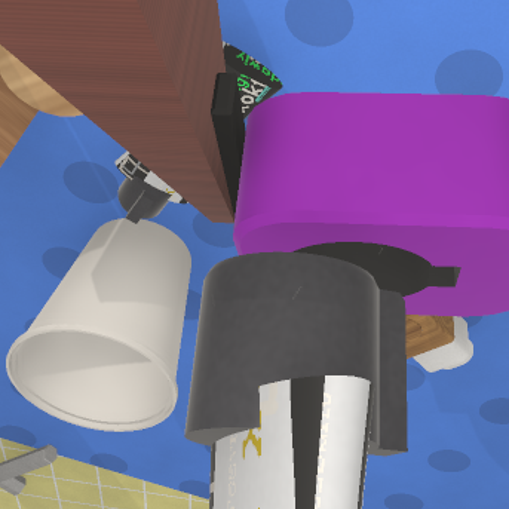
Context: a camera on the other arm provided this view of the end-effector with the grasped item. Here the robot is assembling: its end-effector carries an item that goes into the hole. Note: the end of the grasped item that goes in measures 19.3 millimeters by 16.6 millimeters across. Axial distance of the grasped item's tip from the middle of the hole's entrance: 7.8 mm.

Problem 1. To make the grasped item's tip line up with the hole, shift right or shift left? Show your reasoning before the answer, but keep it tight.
Tip at (292, 281), hole at (355, 273)
Gap along the axis ≈ 7.8 mm
Pushed straight in, it lands at (297, 207)
Its miss has a component of 61.0 px left
Scale that way ≈ 9.07 px/mm
Offset = 61.0 / 9.07 = 6.7 mm
Final answer: right
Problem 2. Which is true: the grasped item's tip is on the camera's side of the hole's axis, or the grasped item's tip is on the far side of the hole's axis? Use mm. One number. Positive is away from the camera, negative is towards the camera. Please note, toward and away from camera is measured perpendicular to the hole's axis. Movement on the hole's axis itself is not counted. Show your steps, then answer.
Tip at (292, 281), hole at (355, 273)
Gap along the axis ≈ 7.8 mm
Pushed straight in, it lands at (297, 207)
Its miss has a component of 62.8 px towards the camera
Scale that way ≈ 3.65 px/mm
Offset = 62.8 / 3.65 = 17.2 mm
Final answer: -17.2
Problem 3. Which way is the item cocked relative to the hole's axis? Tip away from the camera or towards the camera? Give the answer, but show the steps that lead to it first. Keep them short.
Tip at (292, 281)
10 mm back along its center line: (285, 391)
If it were straight, that would be at (283, 389)
The difference has a component of 1.1 px away from the camera
At about 2.71 px/mm, that's 1.1 / 2.71 = 0.4 mm
Its tail end leans asin(0.4 / 10) = 2° that way, so its tip points towards the camera
Final answer: towards
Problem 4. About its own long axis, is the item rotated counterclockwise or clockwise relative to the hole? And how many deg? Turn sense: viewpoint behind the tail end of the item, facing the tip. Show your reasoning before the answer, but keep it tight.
Across its tip, its midline runs from (198, 265) to (378, 296)
Matched to the hole, that would run from (197, 278) to (388, 283)
So it's rolled about 25° clockwise
Final answer: 25° clockwise
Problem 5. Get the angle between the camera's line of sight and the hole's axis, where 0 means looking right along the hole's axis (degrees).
69
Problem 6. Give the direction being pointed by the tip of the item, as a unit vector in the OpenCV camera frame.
[0.04, -0.86, 0.50]
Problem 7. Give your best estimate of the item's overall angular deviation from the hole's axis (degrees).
2
